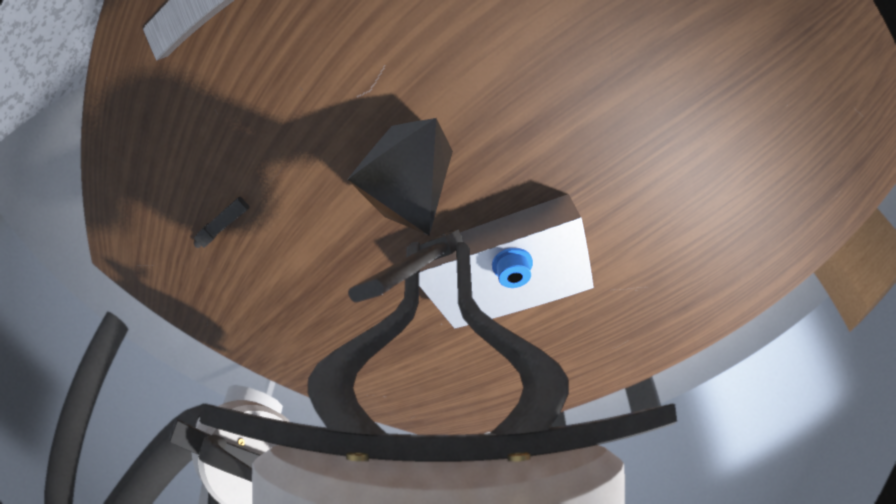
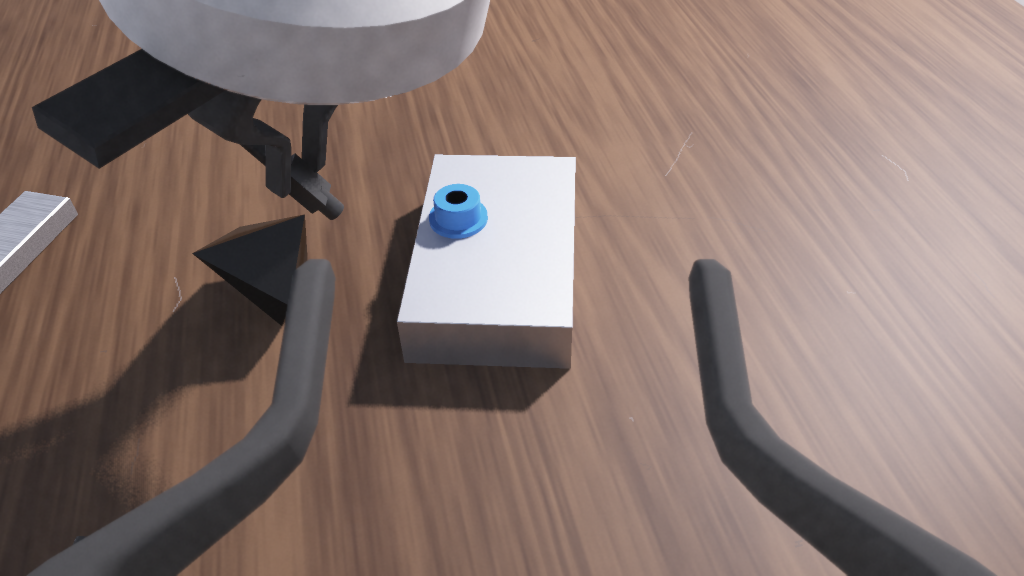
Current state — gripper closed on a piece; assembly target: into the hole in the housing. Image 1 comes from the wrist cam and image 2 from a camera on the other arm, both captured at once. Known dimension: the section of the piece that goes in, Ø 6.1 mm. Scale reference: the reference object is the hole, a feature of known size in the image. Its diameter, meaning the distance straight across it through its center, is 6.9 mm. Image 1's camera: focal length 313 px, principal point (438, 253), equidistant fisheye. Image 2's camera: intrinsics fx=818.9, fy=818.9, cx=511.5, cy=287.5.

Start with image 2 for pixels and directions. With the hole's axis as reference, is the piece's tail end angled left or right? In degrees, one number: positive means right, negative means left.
-34

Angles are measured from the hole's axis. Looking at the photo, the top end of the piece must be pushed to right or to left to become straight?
right

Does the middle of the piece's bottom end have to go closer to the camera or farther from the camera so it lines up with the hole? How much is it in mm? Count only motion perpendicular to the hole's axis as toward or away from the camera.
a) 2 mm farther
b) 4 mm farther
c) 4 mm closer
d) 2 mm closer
b

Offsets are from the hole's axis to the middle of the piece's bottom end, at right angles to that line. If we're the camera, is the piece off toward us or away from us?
toward us
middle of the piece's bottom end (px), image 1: (454, 238)
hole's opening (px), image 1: (515, 277)
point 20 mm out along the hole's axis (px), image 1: (522, 316)
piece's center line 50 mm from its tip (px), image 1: (386, 278)
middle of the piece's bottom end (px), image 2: (336, 212)
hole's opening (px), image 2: (456, 197)
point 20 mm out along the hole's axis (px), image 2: (451, 142)
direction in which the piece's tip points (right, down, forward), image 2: [0.59, 0.56, 0.59]
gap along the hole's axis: 4 mm
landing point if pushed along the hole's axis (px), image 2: (339, 222)
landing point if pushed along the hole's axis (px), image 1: (453, 231)

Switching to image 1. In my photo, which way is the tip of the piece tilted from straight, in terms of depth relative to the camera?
Away from the camera

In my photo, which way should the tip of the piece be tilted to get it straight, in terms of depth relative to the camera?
Toward the camera
